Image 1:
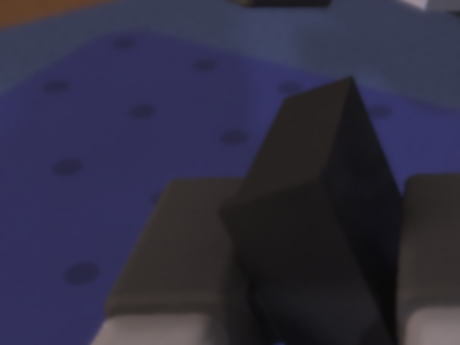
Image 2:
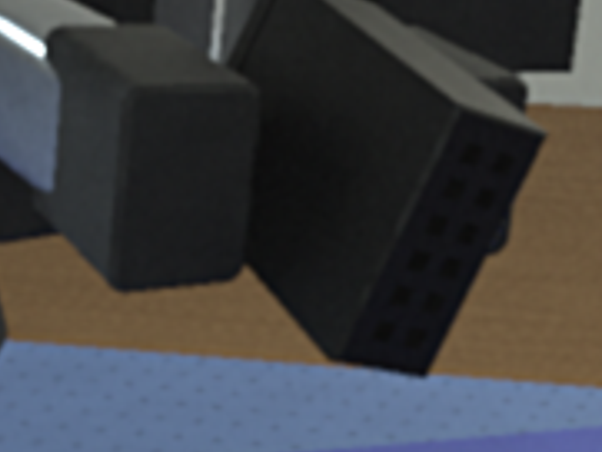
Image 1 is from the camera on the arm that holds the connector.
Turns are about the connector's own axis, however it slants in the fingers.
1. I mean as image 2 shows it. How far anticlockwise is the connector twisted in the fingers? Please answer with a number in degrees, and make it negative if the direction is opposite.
-18
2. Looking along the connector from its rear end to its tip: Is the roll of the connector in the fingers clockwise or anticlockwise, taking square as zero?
Anticlockwise
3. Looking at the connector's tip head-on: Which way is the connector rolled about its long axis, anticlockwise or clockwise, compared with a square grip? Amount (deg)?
18 deg clockwise
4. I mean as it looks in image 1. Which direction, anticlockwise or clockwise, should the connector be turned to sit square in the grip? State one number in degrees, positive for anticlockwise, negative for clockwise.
-18
